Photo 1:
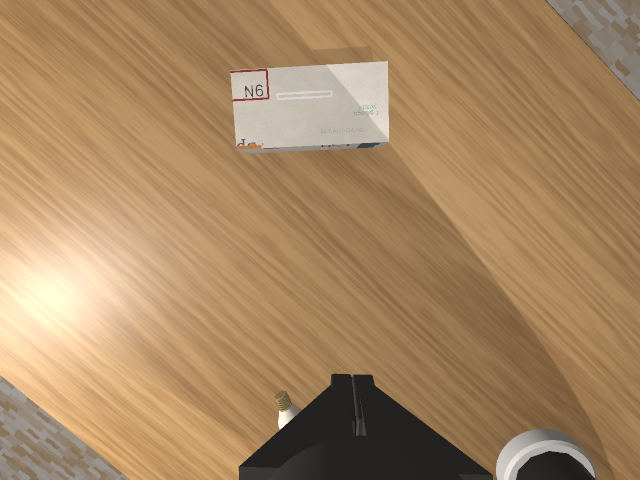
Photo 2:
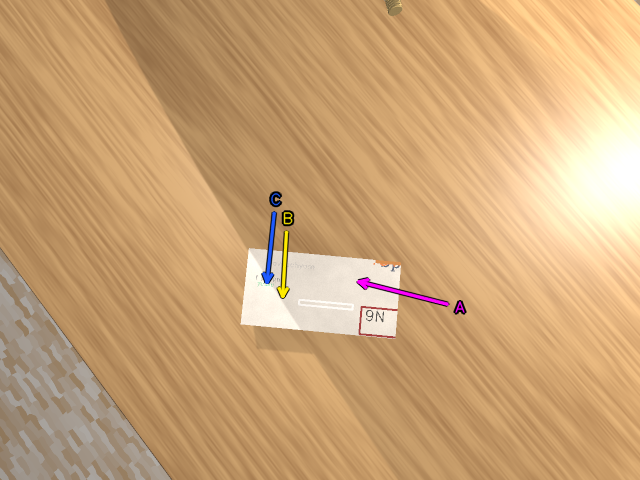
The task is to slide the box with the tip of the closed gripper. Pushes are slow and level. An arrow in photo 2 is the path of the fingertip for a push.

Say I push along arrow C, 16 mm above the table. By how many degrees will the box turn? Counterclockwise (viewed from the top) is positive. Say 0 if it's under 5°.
26
